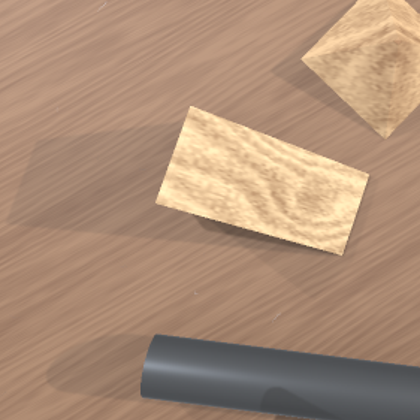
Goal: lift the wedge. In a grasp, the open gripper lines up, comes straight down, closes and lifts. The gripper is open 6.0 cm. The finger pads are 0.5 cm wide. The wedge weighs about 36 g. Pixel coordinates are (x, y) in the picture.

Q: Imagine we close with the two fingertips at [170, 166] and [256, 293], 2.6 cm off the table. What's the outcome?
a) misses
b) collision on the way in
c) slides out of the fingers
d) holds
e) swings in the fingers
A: c
